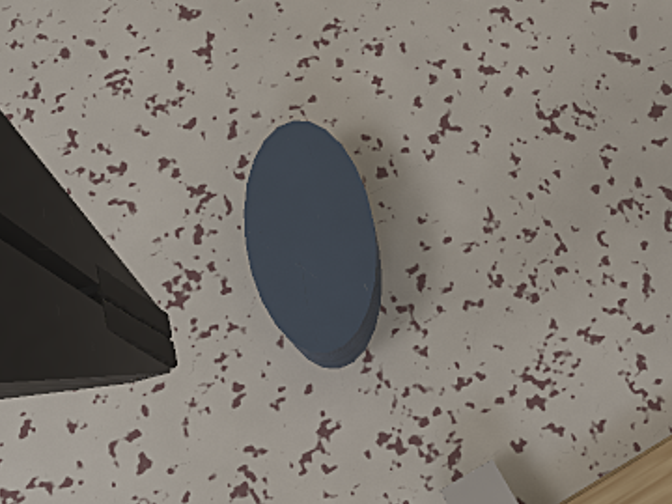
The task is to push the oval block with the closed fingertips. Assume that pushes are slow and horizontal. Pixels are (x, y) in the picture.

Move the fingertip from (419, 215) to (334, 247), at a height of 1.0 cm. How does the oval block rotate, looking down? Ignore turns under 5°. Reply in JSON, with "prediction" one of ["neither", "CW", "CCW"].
{"prediction": "neither"}
